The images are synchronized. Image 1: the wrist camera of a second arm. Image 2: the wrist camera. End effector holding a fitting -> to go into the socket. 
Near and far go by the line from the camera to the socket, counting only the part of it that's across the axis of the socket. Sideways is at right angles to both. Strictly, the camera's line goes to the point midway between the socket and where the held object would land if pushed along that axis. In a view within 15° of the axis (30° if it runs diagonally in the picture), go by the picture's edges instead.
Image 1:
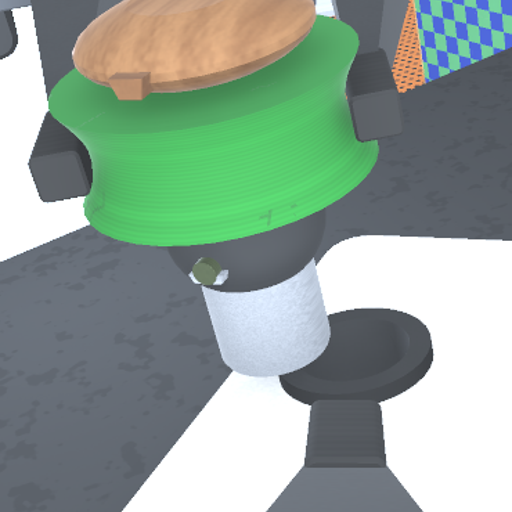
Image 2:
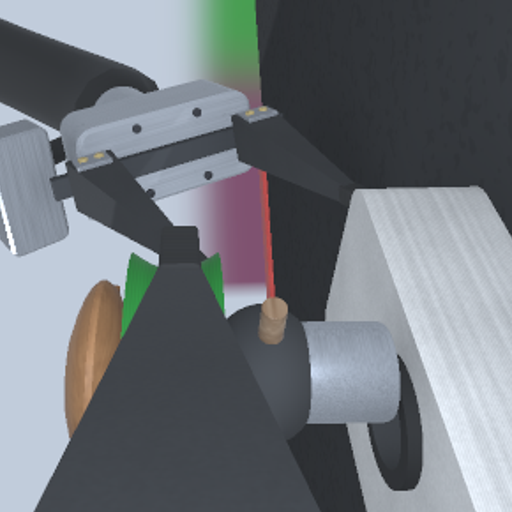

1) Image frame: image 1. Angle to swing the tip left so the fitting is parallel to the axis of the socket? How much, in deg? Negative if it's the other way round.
1
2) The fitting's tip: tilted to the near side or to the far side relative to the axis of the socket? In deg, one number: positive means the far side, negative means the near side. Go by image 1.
1
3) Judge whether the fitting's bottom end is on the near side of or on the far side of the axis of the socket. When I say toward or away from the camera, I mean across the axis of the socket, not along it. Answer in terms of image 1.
far side
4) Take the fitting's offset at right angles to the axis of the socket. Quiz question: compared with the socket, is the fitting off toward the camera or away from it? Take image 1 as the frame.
Away from it
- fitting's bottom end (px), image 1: [277, 346]
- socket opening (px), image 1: [353, 348]
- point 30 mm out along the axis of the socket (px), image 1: [324, 200]
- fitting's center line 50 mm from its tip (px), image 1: [210, 89]
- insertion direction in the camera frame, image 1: [0.13, 0.84, 0.52]
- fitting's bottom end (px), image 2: [384, 370]
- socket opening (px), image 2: [384, 417]
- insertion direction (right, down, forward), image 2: [1.00, -0.01, 0.09]
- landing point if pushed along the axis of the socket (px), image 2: [392, 369]
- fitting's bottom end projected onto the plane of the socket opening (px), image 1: [278, 353]
